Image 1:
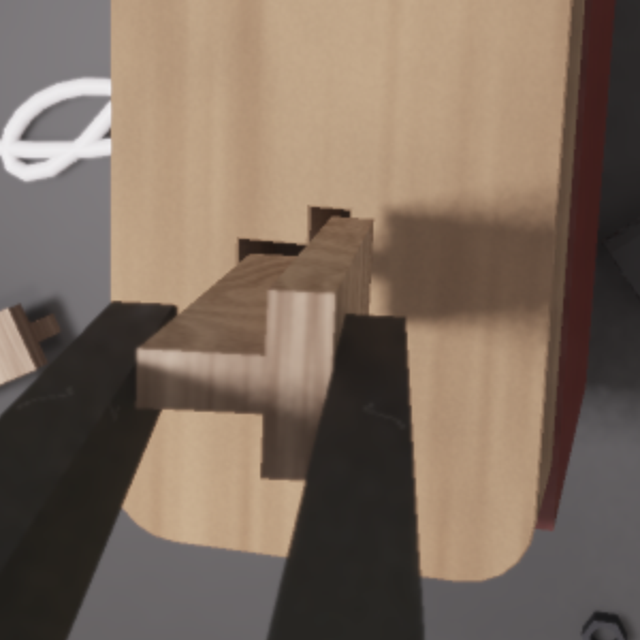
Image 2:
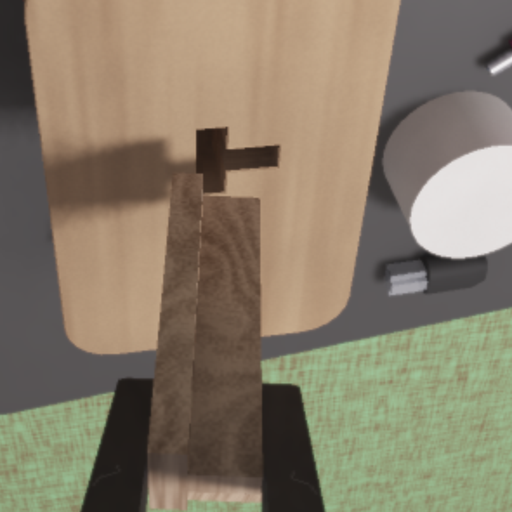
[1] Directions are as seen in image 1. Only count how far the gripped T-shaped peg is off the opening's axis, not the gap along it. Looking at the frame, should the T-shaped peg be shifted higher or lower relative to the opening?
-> Lower

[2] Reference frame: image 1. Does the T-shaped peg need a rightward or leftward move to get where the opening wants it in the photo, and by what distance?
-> Leftward, 6.4 mm

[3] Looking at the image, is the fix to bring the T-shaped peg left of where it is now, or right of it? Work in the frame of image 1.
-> The fix is to bring it left.

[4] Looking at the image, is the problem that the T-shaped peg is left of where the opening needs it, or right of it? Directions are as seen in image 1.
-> It's right of it.

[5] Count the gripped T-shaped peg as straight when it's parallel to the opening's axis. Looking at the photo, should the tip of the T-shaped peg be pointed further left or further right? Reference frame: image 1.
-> It should be pointed further right.

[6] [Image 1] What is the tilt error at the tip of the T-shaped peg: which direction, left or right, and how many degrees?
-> Left, 11°

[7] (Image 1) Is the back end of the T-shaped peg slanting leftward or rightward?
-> It slants rightward.

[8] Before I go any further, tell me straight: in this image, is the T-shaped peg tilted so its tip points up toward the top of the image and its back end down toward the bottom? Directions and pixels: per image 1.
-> No

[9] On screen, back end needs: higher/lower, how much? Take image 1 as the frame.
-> Lower, 3°
